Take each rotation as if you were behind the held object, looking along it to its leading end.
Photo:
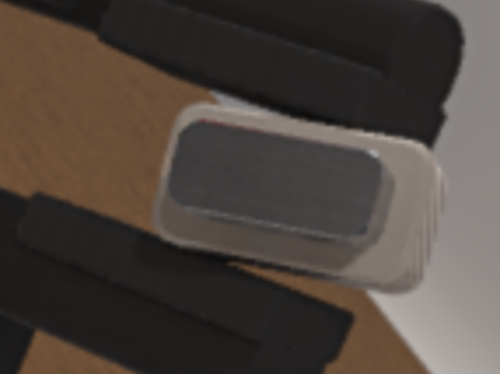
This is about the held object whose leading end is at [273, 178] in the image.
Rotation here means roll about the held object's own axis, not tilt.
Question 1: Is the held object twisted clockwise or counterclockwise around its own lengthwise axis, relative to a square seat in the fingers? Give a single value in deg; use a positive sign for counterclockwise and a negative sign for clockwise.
-9

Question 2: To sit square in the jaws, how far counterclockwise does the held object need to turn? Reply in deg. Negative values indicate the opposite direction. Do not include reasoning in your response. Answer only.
9
